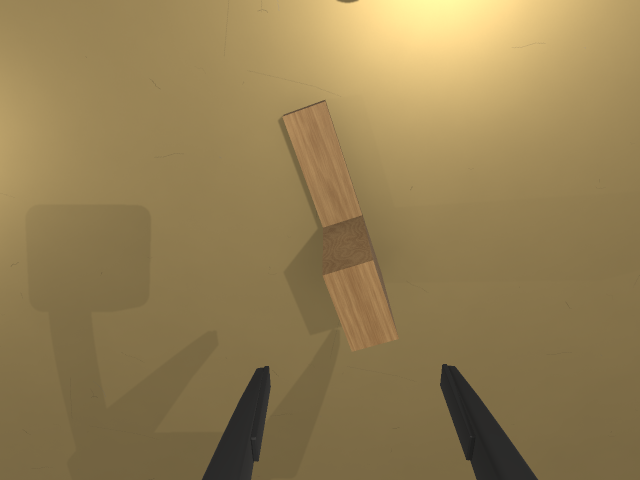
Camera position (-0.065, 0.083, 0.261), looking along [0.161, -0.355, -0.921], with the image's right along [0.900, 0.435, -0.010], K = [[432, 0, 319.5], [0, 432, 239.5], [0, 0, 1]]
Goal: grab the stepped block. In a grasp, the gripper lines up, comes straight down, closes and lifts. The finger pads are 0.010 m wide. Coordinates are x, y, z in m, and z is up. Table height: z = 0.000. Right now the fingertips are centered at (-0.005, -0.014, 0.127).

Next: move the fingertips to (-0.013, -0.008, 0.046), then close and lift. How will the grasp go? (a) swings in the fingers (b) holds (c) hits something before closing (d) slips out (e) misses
b

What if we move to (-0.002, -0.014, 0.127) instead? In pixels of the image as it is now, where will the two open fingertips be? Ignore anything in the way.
(276, 378) and (446, 376)

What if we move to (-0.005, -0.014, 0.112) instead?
(274, 351) and (431, 349)

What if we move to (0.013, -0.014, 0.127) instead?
(312, 392) and (480, 390)

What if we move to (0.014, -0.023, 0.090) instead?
(307, 351) and (445, 349)

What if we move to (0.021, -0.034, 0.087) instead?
(311, 369) and (444, 367)

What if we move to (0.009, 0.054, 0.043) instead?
(365, 182) and (494, 179)

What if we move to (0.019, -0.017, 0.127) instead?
(322, 403) and (488, 402)

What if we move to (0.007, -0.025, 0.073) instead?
(295, 329) and (423, 327)
